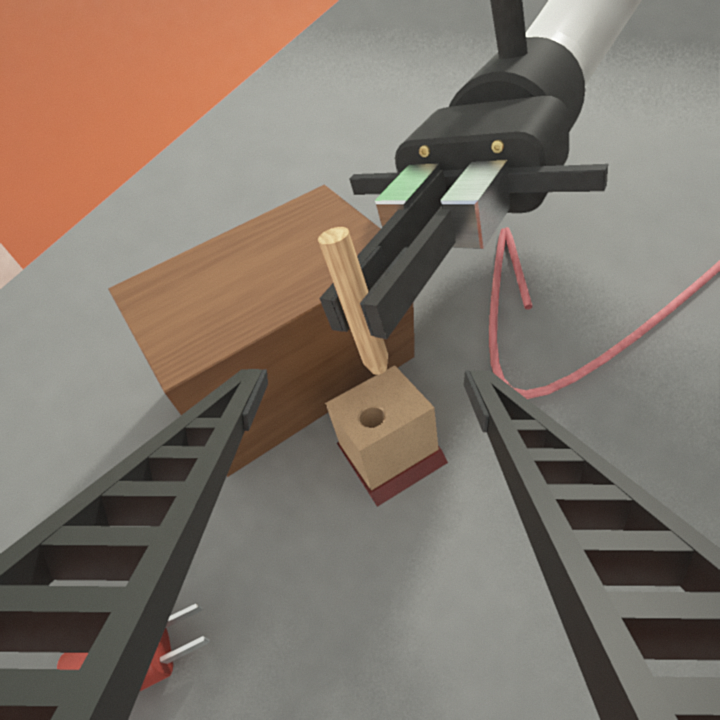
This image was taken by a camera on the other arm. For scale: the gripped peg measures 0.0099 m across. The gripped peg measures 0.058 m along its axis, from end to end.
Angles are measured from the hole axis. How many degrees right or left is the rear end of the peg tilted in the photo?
5° left.

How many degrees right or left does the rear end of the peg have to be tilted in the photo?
5° right.

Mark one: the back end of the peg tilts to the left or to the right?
left

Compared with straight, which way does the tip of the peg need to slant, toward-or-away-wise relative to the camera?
Away from the camera

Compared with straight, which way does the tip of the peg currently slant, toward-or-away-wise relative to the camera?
Toward the camera

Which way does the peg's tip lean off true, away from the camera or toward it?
Toward

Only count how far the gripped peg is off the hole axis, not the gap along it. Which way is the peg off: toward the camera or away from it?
Toward the camera, 6 mm.

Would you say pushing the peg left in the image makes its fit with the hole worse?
No

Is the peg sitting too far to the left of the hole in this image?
No

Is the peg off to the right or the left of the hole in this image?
The right
